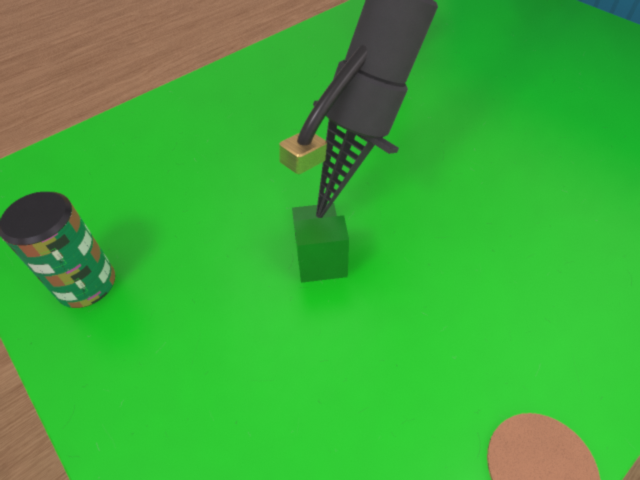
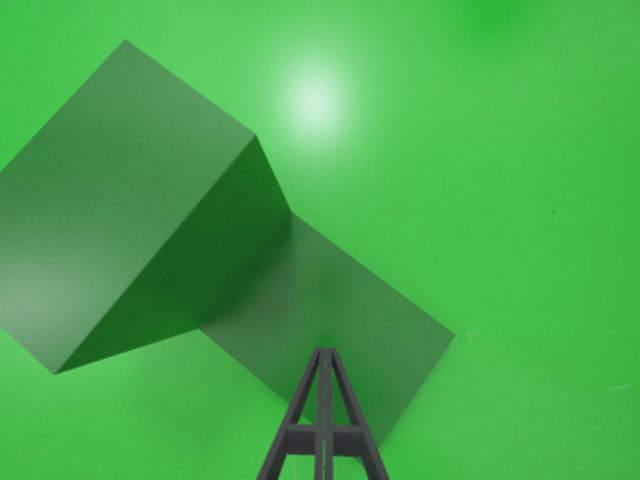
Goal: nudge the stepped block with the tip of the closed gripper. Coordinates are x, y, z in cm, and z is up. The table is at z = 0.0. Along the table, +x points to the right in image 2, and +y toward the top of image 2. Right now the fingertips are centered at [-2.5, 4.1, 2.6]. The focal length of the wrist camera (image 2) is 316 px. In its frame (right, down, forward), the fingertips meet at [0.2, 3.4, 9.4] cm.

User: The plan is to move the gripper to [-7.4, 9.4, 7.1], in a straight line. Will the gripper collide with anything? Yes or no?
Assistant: Yes

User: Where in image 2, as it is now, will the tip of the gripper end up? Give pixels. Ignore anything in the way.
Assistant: [54, 100]

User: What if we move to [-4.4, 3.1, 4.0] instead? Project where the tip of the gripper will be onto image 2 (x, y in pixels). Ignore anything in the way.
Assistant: [247, 405]

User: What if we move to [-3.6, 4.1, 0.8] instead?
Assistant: [293, 343]
